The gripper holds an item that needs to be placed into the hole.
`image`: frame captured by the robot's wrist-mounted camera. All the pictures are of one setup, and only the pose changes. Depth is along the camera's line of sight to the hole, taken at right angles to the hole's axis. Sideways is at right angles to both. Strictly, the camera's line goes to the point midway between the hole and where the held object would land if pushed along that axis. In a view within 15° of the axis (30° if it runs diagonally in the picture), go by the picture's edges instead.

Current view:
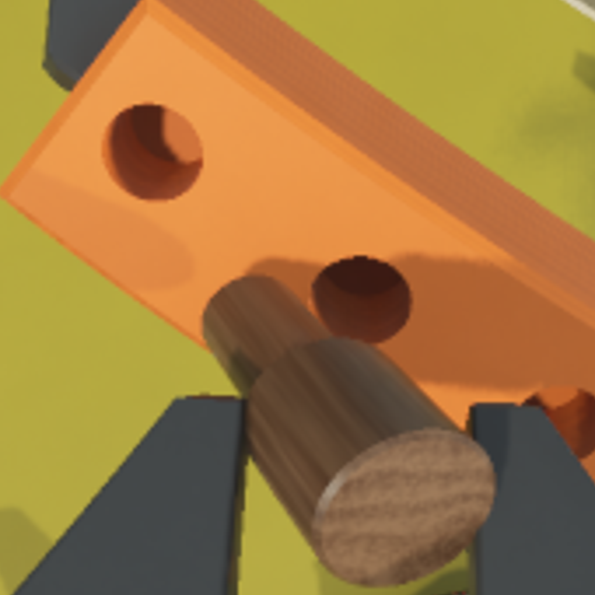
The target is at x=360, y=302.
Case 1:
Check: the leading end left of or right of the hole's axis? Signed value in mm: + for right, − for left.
-10

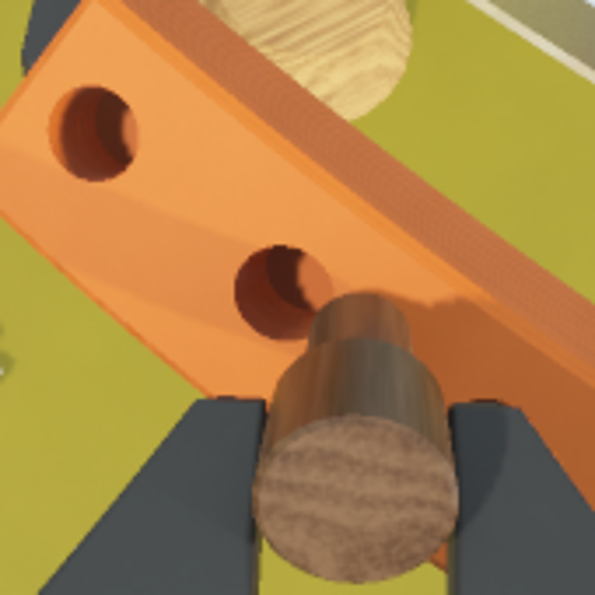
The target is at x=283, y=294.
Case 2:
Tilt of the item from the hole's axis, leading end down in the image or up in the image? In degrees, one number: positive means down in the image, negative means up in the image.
-5
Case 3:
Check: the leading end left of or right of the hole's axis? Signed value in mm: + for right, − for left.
8

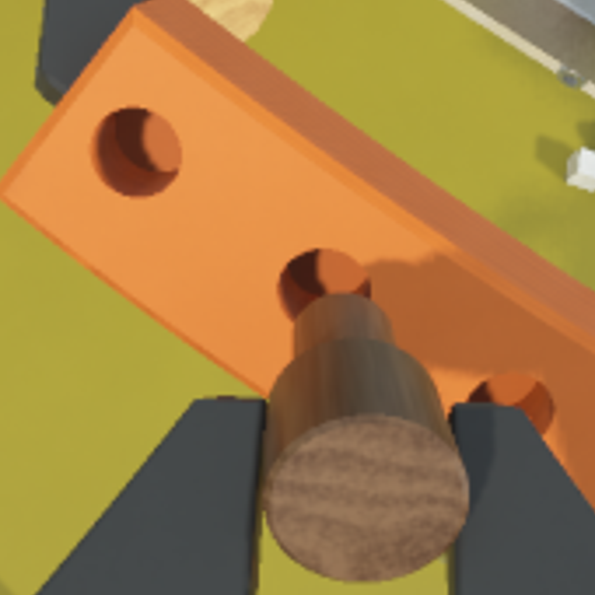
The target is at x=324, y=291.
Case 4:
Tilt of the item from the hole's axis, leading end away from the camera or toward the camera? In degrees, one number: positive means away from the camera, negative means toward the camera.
0
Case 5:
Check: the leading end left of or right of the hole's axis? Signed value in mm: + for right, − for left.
2

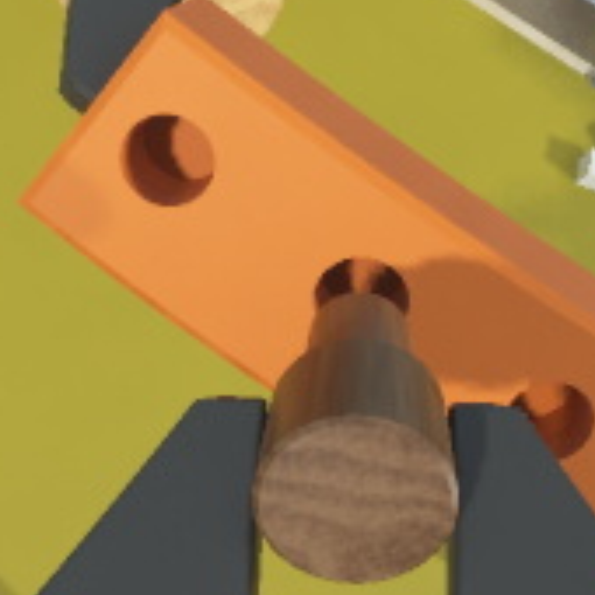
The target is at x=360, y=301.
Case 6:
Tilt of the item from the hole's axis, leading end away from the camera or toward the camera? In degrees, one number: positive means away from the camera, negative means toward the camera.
0
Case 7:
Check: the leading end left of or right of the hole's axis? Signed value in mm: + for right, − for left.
0

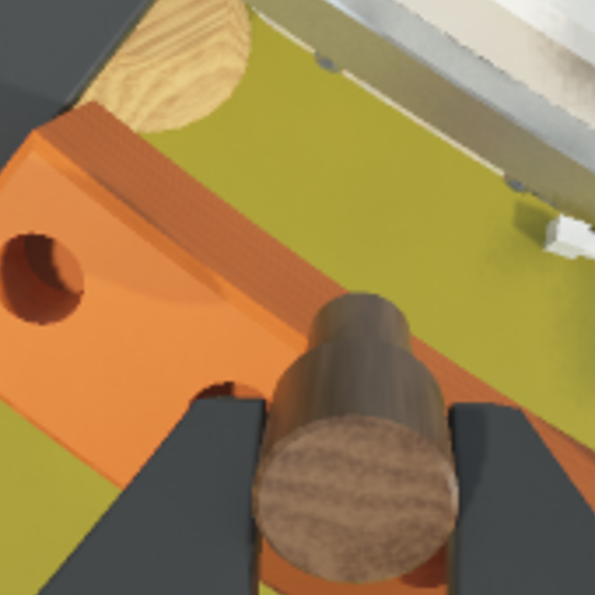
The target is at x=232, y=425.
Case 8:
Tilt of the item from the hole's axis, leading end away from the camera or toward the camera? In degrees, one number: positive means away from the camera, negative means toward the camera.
-2
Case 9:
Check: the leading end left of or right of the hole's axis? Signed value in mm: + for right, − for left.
11

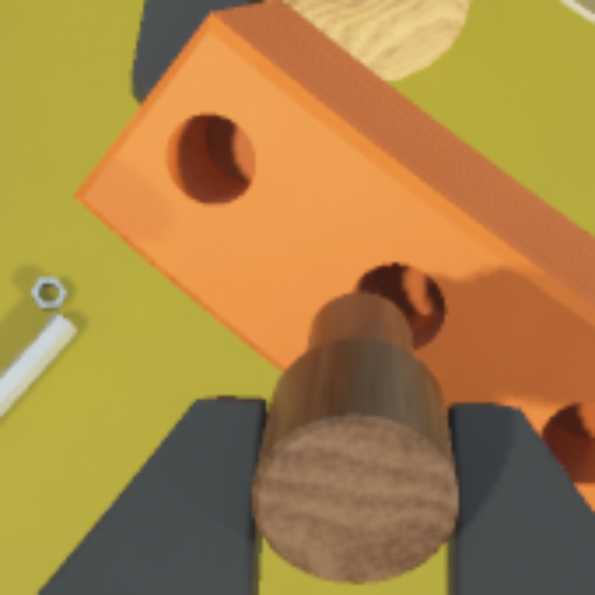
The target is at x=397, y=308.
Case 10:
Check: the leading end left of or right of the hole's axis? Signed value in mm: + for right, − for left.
-2

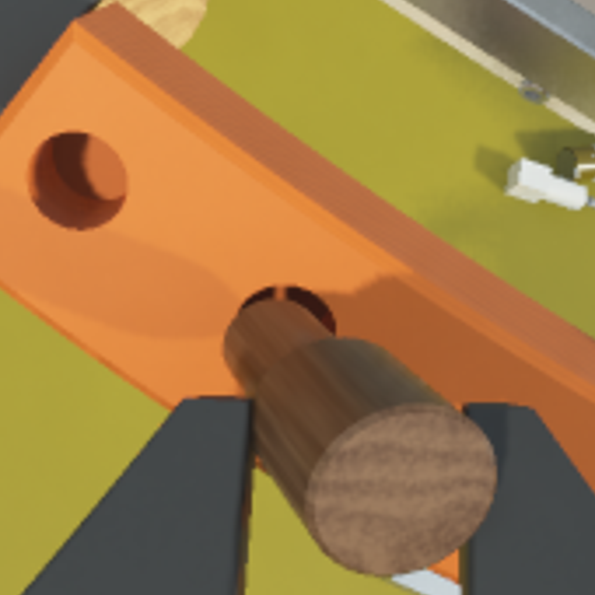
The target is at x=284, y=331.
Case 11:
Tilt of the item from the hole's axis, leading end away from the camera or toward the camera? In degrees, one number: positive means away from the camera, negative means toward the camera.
2
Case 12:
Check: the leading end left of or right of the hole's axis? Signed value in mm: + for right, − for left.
-1

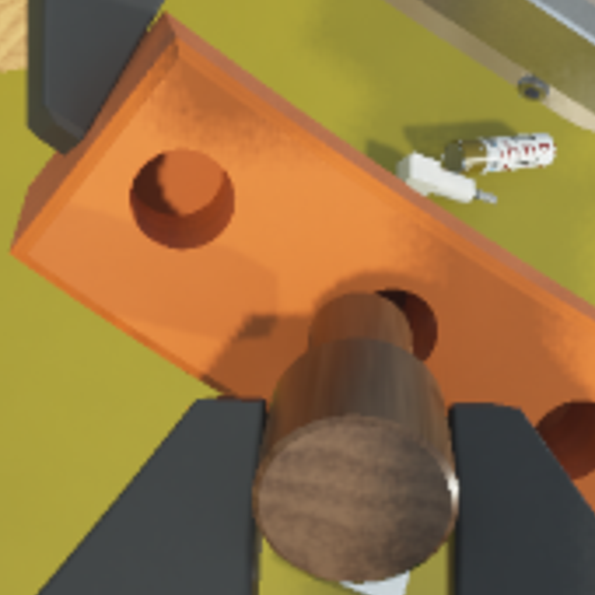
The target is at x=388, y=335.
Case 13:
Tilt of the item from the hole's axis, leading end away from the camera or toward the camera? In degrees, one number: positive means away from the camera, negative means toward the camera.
6
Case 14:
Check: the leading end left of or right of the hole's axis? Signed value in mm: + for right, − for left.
-2
